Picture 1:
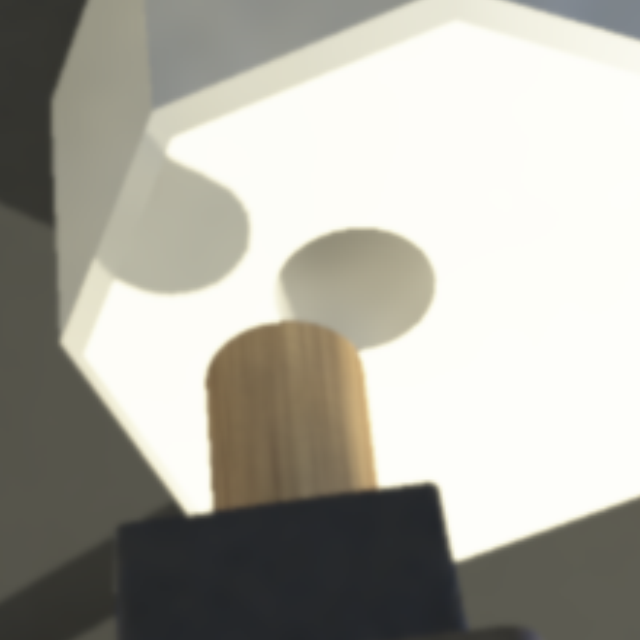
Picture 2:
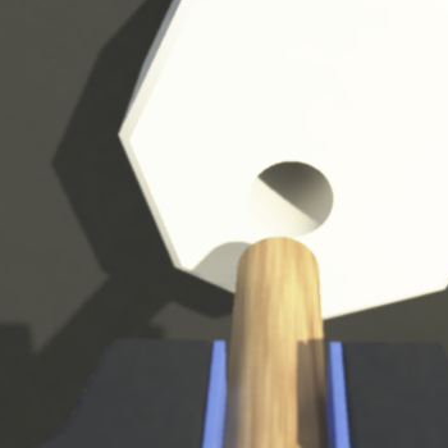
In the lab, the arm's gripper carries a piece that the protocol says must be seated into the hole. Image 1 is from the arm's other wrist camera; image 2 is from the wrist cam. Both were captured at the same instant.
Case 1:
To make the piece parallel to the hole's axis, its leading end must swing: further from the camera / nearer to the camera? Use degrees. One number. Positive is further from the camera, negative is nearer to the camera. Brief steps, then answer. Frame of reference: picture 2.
Leading end at (278, 272)
20 mm back along its center line: (276, 376)
If it were straight, that would be at (276, 372)
The difference has a component of 4.0 px further from the camera
At about 7.8 px/mm, that's 4.0 / 7.8 = 0.5 mm
Its tail end leans asin(0.5 / 20) = 1° that way, so its leading end points nearer to the camera
Final answer: 1
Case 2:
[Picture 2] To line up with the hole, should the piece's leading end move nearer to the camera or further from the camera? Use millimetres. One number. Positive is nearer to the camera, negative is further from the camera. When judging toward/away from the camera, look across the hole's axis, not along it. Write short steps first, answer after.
Picture 2: leading end at (278, 272), hole at (291, 199)
Picture 1: leading end at (285, 380), hole at (355, 291)
Let g be the gap along the axis, d the offset away from picture 2's camera, and s the offset to the right in picture 2
s ≈ -1.6 mm
In picture 2 it looks 8.5 mm out along the axis: 0.45 g + 0.89 d + 0.01 s = 8.5
In picture 1 it looks 4.7 mm out along the axis: 0.67 g - 0.01 d + 0.74 s = 4.7
Solving: g = 8.9 mm, d = 5.1 mm
Final answer: 5.1
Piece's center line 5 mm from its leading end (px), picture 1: (290, 438)
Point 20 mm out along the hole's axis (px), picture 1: (391, 519)
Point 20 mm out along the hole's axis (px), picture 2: (291, 284)
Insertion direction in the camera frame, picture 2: [0.00, -0.56, 0.83]
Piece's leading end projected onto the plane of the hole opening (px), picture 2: (278, 236)
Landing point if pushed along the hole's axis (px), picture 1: (273, 284)
